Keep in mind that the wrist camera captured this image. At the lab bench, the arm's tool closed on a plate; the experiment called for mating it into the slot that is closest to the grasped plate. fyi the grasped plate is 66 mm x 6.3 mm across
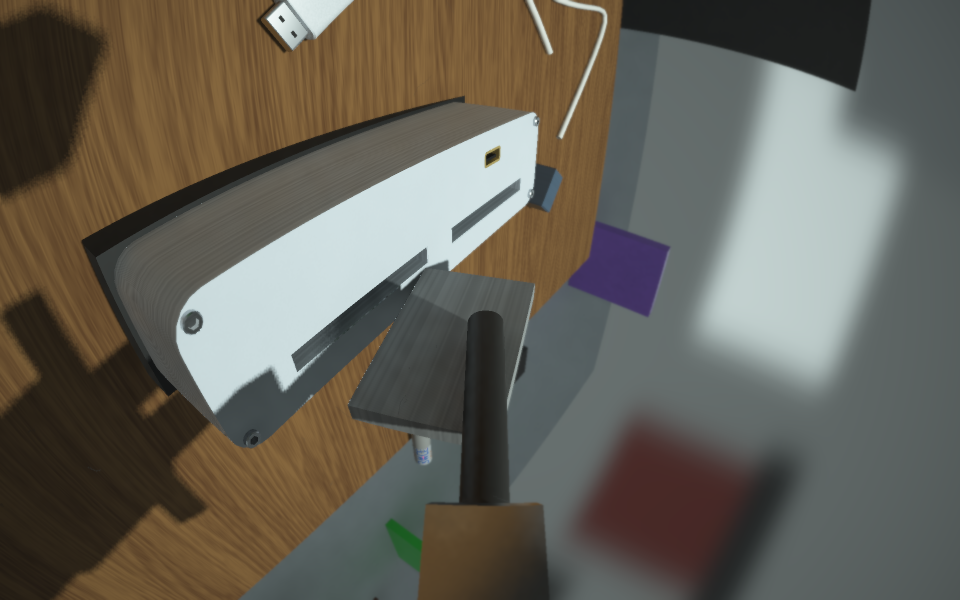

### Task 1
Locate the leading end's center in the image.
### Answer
[392, 332]
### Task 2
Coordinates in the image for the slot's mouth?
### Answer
[369, 302]
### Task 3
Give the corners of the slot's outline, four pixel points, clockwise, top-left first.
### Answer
[291, 355], [427, 247], [428, 262], [298, 372]
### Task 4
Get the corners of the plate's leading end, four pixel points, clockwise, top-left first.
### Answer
[425, 267], [426, 281], [351, 418], [346, 405]
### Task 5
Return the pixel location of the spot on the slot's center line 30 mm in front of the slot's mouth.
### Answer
[448, 334]
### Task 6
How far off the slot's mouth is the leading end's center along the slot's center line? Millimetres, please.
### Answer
9.0 mm
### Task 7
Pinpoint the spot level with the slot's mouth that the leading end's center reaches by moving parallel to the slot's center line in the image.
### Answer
[371, 323]
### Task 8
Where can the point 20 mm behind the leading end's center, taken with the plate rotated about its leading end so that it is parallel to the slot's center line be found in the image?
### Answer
[445, 355]
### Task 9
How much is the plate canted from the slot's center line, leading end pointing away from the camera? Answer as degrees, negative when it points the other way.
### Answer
-10
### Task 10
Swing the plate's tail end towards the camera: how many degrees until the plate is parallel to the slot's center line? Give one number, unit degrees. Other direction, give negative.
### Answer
10
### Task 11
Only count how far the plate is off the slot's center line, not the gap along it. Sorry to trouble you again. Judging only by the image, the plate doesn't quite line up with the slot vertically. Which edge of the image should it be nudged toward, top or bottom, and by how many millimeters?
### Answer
Top, 6.2 mm
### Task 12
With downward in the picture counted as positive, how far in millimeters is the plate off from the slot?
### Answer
+6.2 mm
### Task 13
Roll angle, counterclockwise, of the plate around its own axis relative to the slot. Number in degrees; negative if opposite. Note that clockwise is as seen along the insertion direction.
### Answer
2
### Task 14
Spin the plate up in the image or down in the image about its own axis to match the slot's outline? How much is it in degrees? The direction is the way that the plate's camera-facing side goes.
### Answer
2 degrees up
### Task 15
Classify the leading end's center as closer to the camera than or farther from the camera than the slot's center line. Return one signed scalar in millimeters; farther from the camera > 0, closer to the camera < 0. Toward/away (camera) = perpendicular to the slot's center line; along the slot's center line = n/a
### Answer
5.9
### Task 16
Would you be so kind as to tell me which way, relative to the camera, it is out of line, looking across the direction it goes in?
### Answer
Away from the camera
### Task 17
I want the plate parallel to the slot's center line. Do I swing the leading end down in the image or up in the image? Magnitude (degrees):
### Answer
12 degrees up
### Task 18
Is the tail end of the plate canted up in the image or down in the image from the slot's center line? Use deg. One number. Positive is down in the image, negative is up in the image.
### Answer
-12
